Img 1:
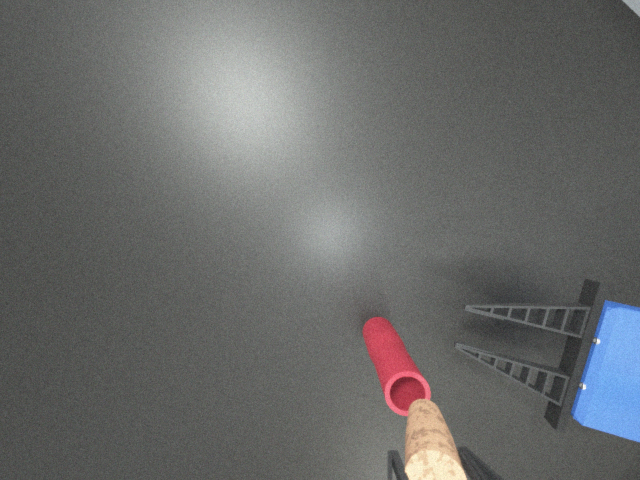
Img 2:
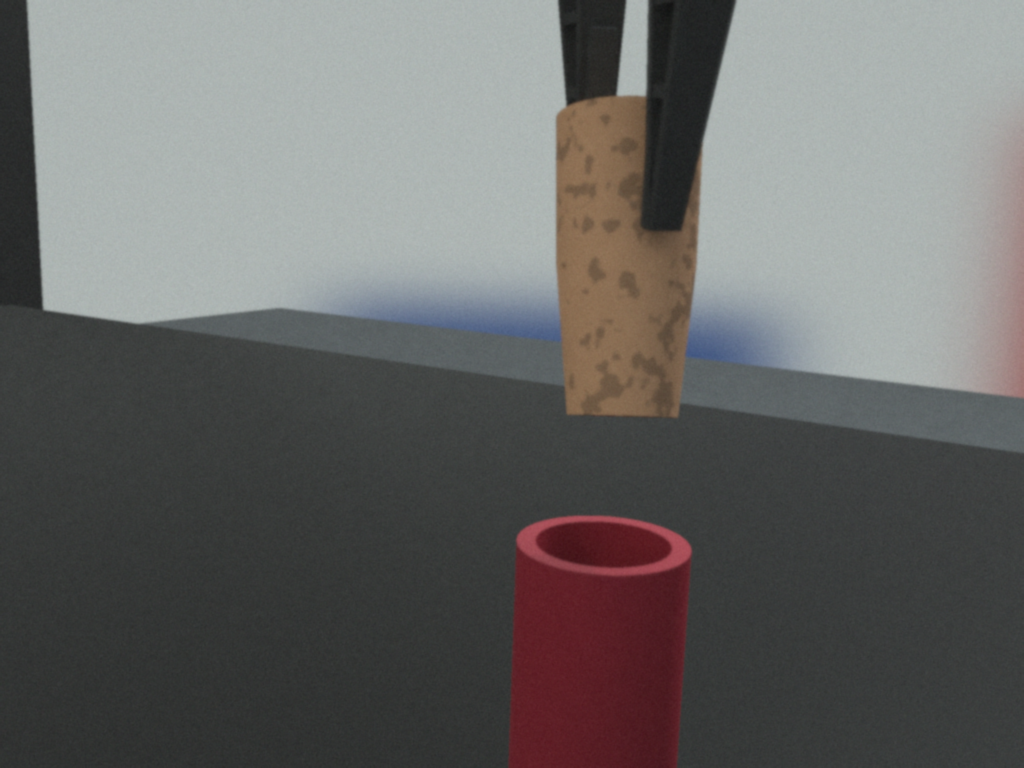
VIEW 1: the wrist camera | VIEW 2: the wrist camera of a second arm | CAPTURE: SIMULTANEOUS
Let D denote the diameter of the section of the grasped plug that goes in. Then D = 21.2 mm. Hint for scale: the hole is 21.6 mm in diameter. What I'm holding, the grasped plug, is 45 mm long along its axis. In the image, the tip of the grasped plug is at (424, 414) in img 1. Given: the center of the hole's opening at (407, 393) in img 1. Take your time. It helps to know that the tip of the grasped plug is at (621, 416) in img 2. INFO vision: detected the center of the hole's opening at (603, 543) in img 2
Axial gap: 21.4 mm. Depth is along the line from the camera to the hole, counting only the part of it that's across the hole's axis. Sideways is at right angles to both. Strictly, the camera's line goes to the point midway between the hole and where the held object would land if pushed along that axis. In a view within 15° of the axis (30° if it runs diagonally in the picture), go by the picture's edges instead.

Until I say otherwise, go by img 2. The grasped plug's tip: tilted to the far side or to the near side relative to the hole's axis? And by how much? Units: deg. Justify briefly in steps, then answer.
If it were straight, the grasped plug would be seen about 78° from end-on
It's seen about 91° from end-on
Its tail end leans 91 - 78 = 13° to the far side, so its tip points to the near side
So: Near side, 13°

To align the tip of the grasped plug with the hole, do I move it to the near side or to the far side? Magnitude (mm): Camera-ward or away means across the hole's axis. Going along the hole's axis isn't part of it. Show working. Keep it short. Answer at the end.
Img 2: tip at (621, 416), hole at (603, 543)
Img 1: tip at (424, 414), hole at (407, 393)
Let g be the gap along the axis, d the offset away from img 2's camera, and s the offset to the right in img 2
s ≈ 1.8 mm
In img 2 it looks 19.1 mm out along the axis: 0.94 g + 0.33 d = 19.1
In img 1 it looks 11.9 mm out along the axis: 0.52 g - 0.6 d - 0.61 s = 11.9
Solving: g = 21.4 mm, d = -3.1 mm
So: Far side, 3.1 mm

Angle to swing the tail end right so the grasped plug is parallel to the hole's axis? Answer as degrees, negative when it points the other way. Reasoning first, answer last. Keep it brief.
Tip at (621, 416)
30 mm back along its center line: (627, 219)
If it were straight, that would be at (632, 215)
The difference has a component of 5.5 px left
At about 6.75 px/mm, that's 5.5 / 6.75 = 0.8 mm
Its tail end leans asin(0.8 / 30) = 2° that way, so its tip points right
So: +2

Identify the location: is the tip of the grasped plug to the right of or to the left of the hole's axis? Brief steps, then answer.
Tip at (621, 416), hole at (603, 543)
Gap along the axis ≈ 21.4 mm
Pushed straight in, it lands at (614, 550)
Its miss has a component of 11.6 px right
Scale that way ≈ 6.42 px/mm
Offset = 11.6 / 6.42 = 1.8 mm
So: Right

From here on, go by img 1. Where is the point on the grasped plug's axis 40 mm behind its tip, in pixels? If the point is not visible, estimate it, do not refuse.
(433, 470)

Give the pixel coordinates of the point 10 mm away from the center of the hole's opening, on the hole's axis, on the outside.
(412, 403)

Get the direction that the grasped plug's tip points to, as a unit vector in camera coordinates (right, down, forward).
[0.27, 0.03, 0.96]

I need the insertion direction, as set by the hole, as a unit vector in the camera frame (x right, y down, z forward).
[0.05, -0.02, 1.00]

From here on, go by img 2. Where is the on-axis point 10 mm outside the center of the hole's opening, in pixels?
(606, 482)

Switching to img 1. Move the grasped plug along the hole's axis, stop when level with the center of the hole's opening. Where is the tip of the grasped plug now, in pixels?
(413, 392)

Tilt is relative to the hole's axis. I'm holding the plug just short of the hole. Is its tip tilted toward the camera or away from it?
Away from the camera.

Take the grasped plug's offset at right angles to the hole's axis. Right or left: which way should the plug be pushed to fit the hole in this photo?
It should be pushed to the left.

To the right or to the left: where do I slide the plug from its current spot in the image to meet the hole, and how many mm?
To the left, 3.5 mm
